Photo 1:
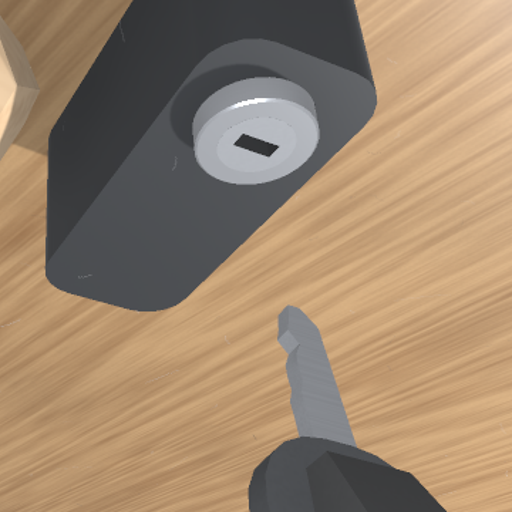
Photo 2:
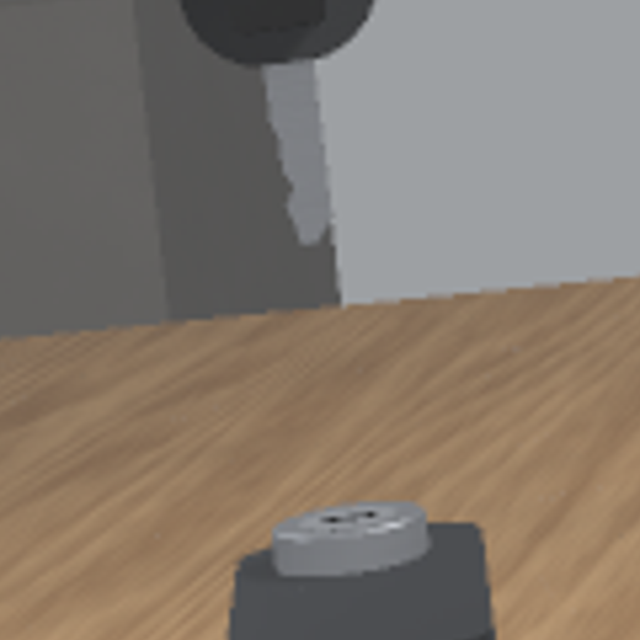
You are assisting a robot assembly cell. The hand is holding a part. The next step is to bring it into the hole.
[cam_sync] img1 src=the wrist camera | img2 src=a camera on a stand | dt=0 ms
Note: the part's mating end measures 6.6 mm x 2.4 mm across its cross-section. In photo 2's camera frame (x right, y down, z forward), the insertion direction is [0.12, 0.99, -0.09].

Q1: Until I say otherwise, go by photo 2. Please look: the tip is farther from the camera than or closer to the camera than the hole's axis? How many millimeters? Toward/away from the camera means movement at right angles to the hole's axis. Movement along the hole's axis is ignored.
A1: 3.1 mm farther

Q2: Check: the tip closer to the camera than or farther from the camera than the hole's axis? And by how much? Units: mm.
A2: 3.1 mm farther

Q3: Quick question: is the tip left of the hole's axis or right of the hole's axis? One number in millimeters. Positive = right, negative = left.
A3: -0.8

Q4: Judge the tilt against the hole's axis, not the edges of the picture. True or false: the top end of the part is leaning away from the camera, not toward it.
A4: True

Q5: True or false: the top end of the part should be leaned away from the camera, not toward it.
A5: False
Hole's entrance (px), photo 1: (256, 145)
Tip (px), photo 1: (288, 311)
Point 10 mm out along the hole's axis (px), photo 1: (262, 192)
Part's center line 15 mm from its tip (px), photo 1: (314, 396)
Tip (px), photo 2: (309, 243)
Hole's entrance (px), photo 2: (348, 518)
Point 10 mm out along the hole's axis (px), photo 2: (339, 439)
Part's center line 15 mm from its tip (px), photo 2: (296, 127)
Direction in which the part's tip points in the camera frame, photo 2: [0.14, 0.95, -0.26]
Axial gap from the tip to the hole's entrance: 34.7 mm
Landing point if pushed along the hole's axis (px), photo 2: (341, 514)
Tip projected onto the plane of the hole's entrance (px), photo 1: (262, 131)

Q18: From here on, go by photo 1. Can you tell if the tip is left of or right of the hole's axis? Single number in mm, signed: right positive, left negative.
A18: 1.3

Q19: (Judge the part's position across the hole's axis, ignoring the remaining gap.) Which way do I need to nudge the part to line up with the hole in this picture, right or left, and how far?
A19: Left, 1.3 mm

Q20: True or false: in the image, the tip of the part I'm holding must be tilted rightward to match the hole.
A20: True

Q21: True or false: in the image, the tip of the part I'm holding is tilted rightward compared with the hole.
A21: False
